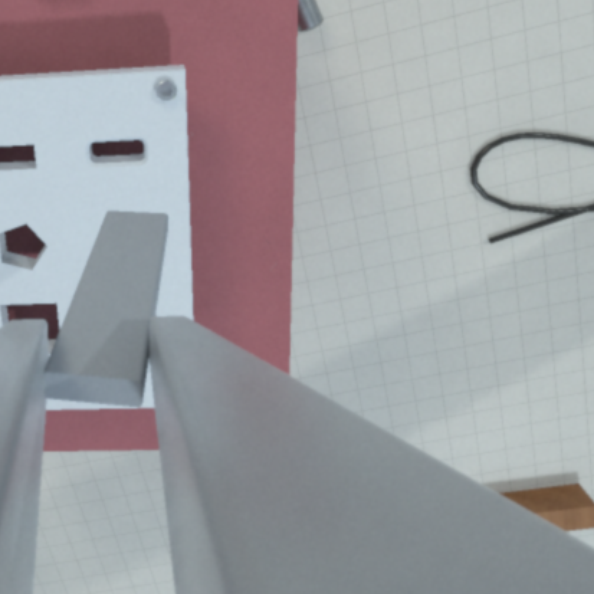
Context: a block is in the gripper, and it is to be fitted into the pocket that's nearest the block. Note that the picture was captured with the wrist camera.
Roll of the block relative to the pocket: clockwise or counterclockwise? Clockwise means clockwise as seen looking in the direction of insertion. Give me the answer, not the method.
Clockwise
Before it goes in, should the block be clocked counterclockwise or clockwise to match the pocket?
counterclockwise
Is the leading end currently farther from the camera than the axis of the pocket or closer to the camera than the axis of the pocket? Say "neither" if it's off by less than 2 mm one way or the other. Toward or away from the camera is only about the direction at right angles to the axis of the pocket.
Farther
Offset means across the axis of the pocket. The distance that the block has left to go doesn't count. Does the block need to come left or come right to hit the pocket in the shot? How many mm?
Left, 7 mm
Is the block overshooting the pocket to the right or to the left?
right
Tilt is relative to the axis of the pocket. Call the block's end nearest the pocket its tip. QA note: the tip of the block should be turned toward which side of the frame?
Left
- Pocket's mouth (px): [116, 152]
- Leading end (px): [137, 221]
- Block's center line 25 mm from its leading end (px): [122, 274]
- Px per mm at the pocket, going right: 3.5
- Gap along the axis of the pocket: 0.042 m
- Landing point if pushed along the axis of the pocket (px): [138, 163]
